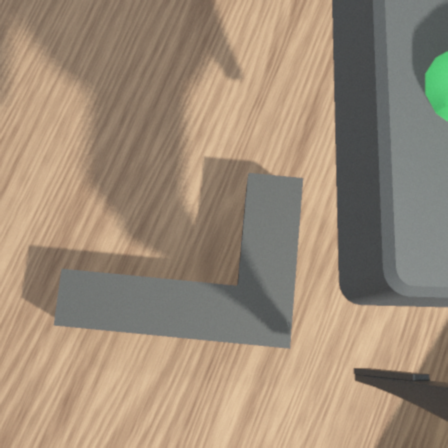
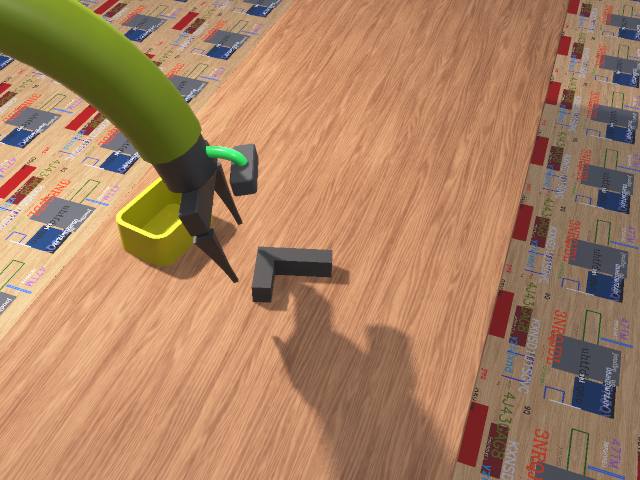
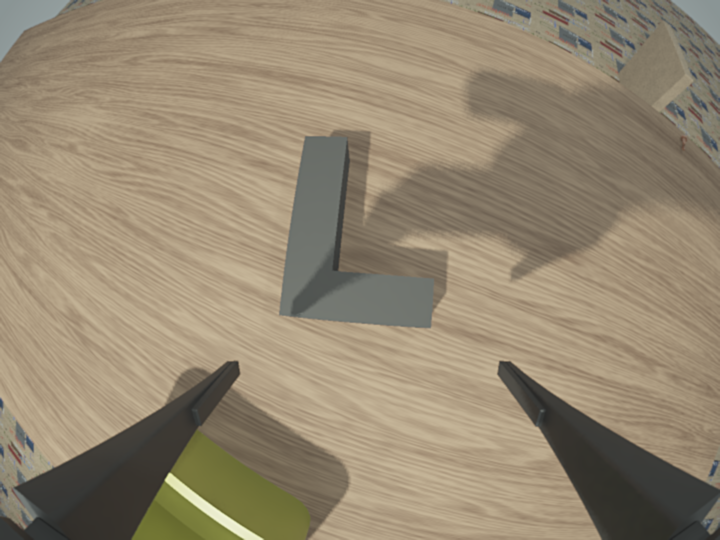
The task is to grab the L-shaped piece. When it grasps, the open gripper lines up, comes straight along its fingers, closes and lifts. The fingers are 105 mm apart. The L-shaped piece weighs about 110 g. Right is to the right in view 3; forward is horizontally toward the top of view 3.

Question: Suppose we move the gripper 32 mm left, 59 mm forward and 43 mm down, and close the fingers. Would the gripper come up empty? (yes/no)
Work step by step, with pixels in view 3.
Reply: Open fingertips: [222, 251] and [405, 249]
Their height above the table: 23 mm
Way in: clear.
The fingers overlap it by 8 mm from their tips.
Width at the pads: 25 mm
Once gripped, the pads press on it about 5° from head-on.
Weight: about 110 g
Center of mass: [337, 250]
The pads can hold that.
Answer: no
